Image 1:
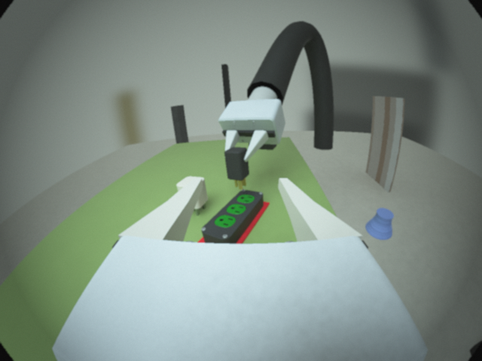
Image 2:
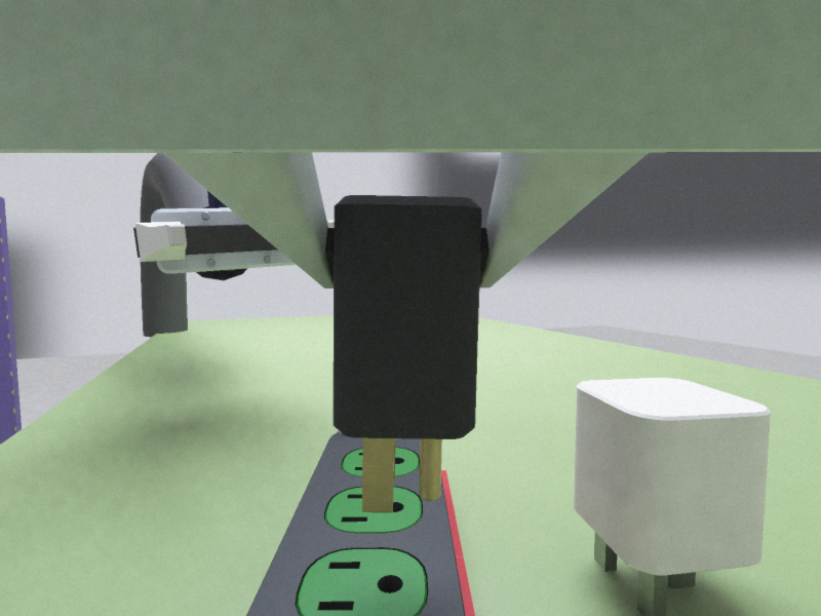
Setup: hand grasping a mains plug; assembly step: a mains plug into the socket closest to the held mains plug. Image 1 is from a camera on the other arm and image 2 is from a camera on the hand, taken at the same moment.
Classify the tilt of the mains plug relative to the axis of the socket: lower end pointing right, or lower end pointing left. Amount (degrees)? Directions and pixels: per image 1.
right, 1°
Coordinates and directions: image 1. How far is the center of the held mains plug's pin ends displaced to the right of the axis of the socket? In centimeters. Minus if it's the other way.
-0.79
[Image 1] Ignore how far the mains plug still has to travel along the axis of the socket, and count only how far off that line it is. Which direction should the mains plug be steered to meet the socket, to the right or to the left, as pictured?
It should be steered to the right.
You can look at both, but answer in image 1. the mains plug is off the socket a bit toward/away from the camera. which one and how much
away, 4.0 mm
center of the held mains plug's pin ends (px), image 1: (239, 187)
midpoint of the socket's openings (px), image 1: (245, 198)
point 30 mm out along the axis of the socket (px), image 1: (244, 182)
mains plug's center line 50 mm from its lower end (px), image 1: (236, 157)
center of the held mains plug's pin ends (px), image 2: (403, 496)
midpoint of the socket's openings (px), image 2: (363, 584)
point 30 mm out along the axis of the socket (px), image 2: (362, 452)
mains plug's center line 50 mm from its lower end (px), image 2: (407, 267)
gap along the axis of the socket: 1.99 cm
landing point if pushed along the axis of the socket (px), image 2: (403, 582)
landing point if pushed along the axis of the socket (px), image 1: (240, 197)
